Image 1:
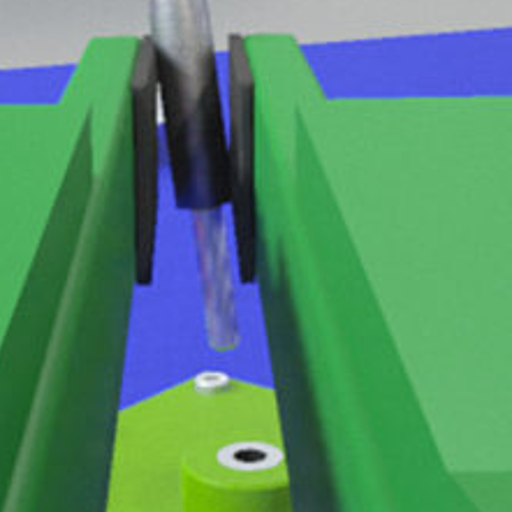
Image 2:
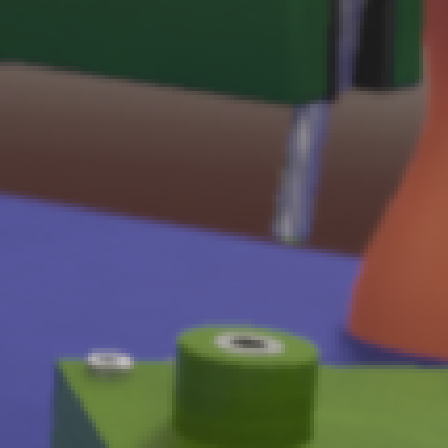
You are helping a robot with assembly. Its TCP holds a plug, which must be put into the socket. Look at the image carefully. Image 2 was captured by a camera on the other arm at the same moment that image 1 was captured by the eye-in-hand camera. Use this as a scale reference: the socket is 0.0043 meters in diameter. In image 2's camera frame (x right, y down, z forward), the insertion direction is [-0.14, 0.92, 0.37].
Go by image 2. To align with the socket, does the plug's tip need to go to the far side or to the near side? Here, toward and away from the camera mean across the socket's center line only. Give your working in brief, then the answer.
Image 2: tip at (289, 240), socket at (248, 344)
Image 1: tip at (225, 347), socket at (249, 456)
Let g be the gap along the axis, d the offset away from image 2's camera, and s the offset to the right in image 2
s ≈ 3.6 mm
In image 2 it looks 12.3 mm out along the axis: 0.96 g + 0.27 d = 12.3
In image 1 it looks -2.7 mm across the axis (right is positive): -0.79 d - 0.61 s = -2.7
Solving: g = 12.6 mm, d = 0.6 mm
Answer: Near side
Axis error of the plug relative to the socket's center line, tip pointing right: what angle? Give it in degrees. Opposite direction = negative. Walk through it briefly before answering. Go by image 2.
Tip at (289, 240)
10 mm back along its center line: (304, 155)
If it were straight, that would be at (296, 155)
The difference has a component of 8.1 px right
At about 8.9 px/mm, that's 8.1 / 8.9 = 0.9 mm
Its tail end leans asin(0.9 / 10) = 5° that way, so its tip points left
Answer: -5
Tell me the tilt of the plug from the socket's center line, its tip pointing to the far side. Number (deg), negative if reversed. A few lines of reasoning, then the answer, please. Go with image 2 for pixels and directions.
If it were straight, the plug would be seen about 77° from end-on
It's seen about 81° from end-on
Its tail end leans 81 - 77 = 4° to the far side, so its tip points to the near side
Answer: -4
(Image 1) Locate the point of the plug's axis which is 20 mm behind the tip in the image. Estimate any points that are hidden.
(203, 186)
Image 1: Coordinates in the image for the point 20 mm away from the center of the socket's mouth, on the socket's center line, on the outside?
(246, 293)
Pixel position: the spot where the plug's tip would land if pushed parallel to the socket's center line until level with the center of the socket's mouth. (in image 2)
(280, 345)
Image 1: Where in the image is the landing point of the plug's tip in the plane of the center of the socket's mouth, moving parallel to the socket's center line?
(227, 447)
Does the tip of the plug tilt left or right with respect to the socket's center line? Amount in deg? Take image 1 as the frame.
7° right
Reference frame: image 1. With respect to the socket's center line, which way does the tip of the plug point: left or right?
Right
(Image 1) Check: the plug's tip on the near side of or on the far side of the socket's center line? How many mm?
2.5 mm to the far side
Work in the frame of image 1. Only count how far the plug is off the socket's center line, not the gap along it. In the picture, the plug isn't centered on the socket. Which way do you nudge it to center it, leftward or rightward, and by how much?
Rightward, 2.7 mm
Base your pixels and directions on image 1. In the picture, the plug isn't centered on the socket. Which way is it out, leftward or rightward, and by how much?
Leftward, 2.7 mm
